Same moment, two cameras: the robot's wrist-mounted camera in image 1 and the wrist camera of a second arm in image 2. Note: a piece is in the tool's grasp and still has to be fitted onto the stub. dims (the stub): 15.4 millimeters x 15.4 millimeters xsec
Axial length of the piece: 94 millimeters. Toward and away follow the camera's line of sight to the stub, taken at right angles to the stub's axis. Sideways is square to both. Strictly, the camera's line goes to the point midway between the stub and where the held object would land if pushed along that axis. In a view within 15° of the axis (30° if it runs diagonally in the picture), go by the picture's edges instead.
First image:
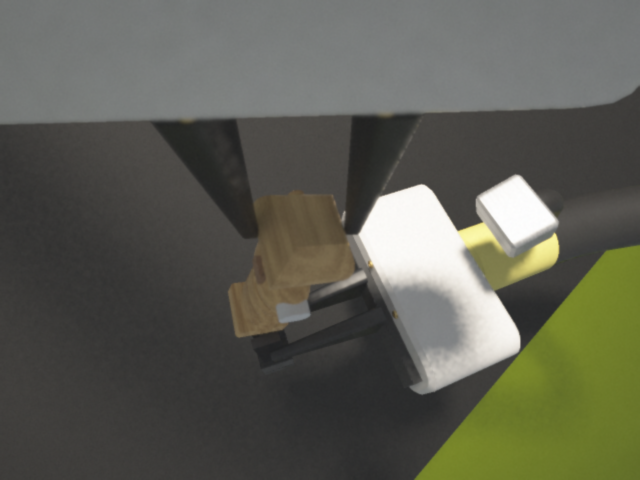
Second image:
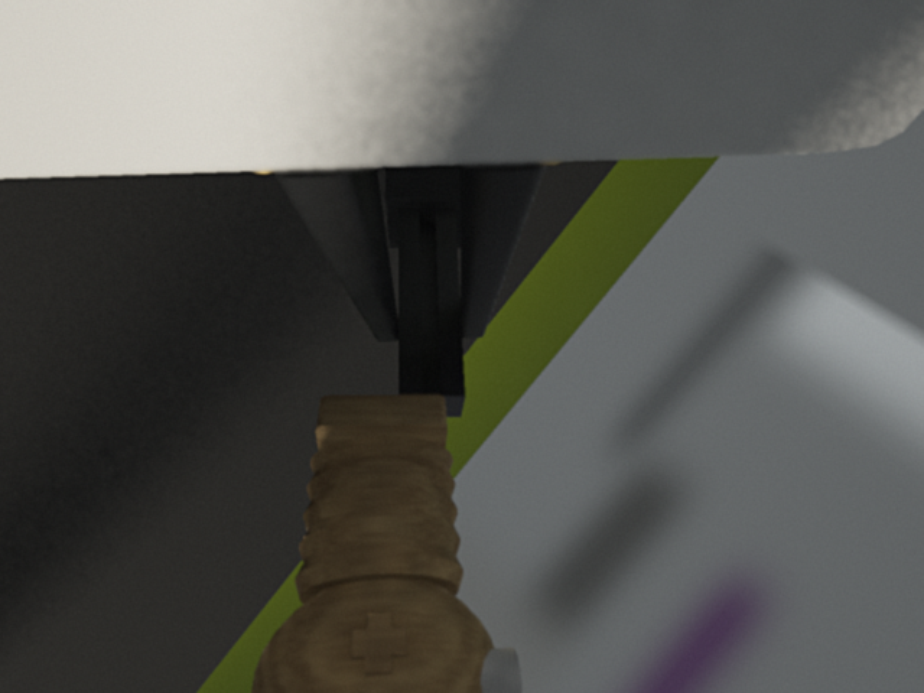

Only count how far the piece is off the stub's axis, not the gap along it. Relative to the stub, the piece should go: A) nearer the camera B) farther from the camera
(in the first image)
A

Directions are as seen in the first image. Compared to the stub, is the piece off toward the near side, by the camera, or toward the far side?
Toward the far side, 11.2 mm.

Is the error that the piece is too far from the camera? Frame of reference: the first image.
Yes

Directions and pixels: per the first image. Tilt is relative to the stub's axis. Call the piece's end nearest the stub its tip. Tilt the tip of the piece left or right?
Right

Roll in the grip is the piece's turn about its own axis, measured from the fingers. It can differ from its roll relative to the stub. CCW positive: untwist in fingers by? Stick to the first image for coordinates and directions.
-14°

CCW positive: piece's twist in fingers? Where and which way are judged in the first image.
+14°

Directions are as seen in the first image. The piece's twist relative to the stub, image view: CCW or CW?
CW

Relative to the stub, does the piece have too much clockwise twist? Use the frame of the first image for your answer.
Yes.
